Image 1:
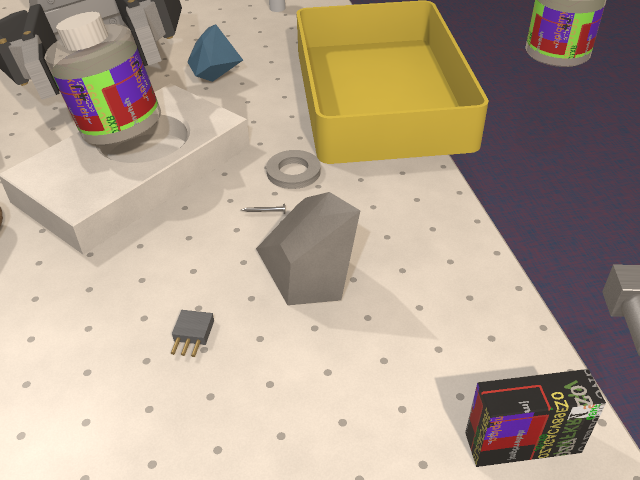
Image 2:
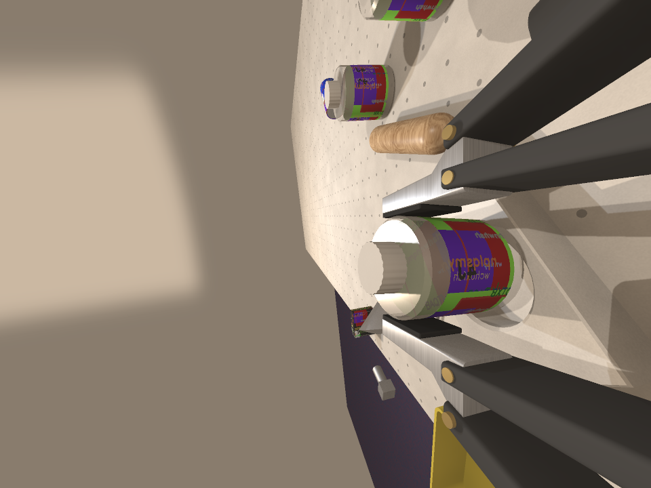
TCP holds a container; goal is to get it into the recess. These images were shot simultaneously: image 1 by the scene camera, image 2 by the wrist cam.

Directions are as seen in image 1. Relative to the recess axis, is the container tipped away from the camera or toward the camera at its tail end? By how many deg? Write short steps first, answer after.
If it were straight, the container would be seen about 59° from end-on
It's seen about 66° from end-on
Its tail end leans 66 - 59 = 7° away from the camera, so its leading end points toward the camera
Answer: 7° away
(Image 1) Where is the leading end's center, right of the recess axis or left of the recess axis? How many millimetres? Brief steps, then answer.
Leading end at x=122, y=125, recess at x=143, y=135
Gap along the axis ≈ 6.8 mm
Pushed straight in, it lands at x=125, y=134
Its miss has a component of 17.3 px left
Scale that way ≈ 1.63 px/mm
Offset = 17.3 / 1.63 = 10.6 mm
Answer: 10.6 mm left
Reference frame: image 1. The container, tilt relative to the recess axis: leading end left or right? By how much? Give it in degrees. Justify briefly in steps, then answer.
Leading end at x=122, y=125
50 mm back along its center line: x=90, y=49
If it were straight, that would be at x=103, y=51
The difference has a component of 12.5 px left
At about 1.8 px/mm, that's 12.5 / 1.8 = 6.9 mm
Its tail end leans asin(6.9 / 50) = 8° that way, so its leading end points right
Answer: 8° right
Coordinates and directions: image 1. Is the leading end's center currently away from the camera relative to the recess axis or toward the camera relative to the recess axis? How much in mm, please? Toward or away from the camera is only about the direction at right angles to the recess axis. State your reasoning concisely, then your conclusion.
Image 1: leading end at x=122, y=125, recess at x=143, y=135
Image 2: leading end at x=475, y=265, recess at x=481, y=280
Let g be the gap along the axis, d the offset away from image 1's camera, and s the offset to the right in image 1
s ≈ -10.6 mm
In image 1 it looks 8.1 mm out along the axis: 0.84 g + 0.54 d + 0.01 s = 8.1
In image 2 it looks 0.0 mm out along the axis: 0.74 g - 0.63 d + 0.21 s = 0.0
Solving: g = 6.9 mm, d = 4.5 mm
Answer: 4.5 mm away
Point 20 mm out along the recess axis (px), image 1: x=136, y=107
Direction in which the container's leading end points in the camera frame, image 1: [0.19, 0.77, 0.62]
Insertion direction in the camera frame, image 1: [0.01, 0.73, 0.68]
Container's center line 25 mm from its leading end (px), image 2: x=440, y=265
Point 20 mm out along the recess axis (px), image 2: x=451, y=285
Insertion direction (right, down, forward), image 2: [0.98, -0.13, 0.16]
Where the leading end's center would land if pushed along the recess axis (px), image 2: x=486, y=263
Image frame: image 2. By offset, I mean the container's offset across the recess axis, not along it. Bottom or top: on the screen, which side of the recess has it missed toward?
top
